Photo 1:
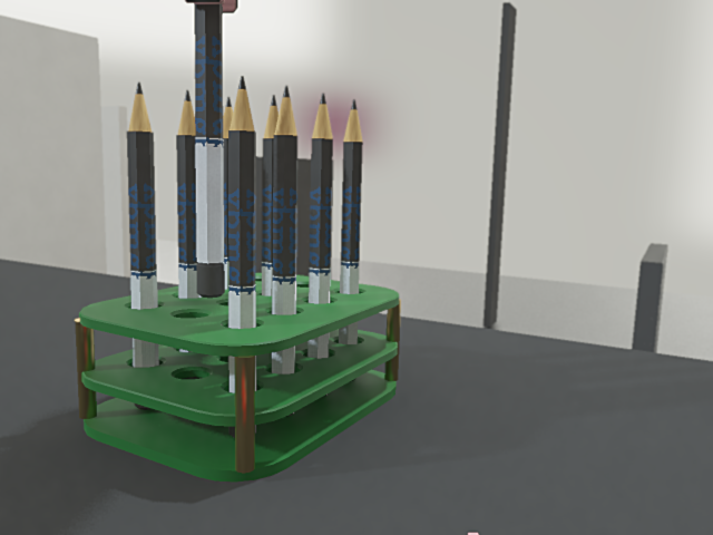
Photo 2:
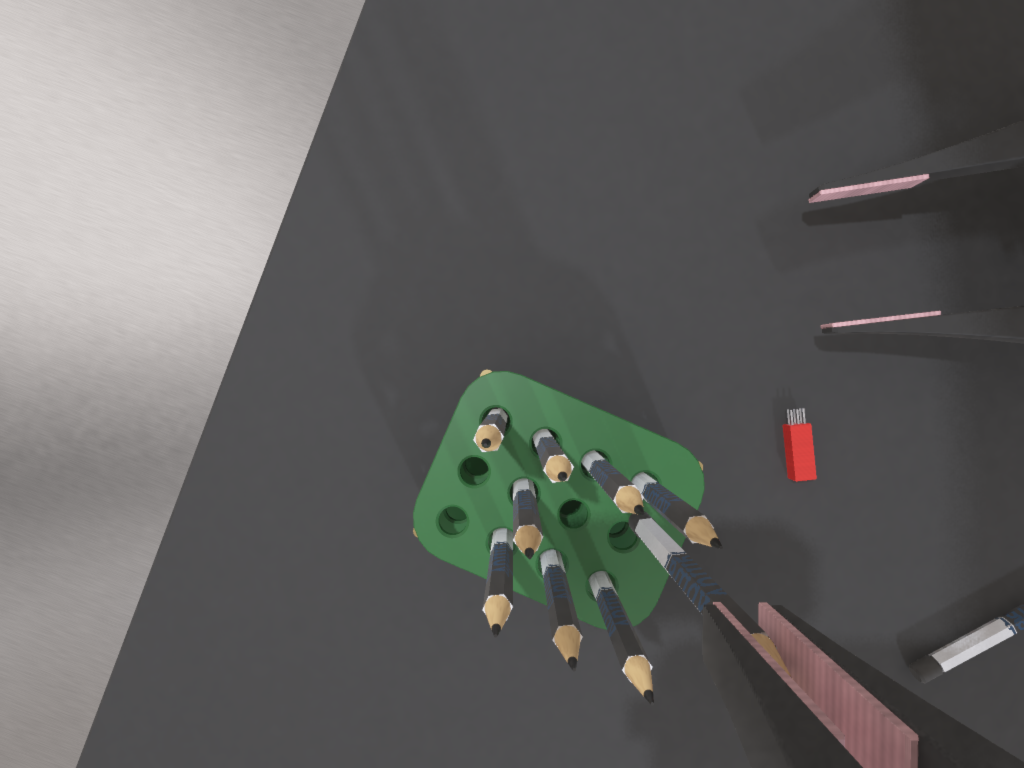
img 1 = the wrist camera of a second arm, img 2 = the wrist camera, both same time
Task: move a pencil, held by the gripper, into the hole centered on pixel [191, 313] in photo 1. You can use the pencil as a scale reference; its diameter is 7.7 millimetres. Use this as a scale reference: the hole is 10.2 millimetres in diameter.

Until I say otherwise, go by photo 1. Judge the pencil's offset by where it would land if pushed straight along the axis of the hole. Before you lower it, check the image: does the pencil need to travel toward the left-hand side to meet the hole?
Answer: Yes

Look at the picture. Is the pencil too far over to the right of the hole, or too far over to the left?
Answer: right

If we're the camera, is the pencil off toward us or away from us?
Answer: toward us
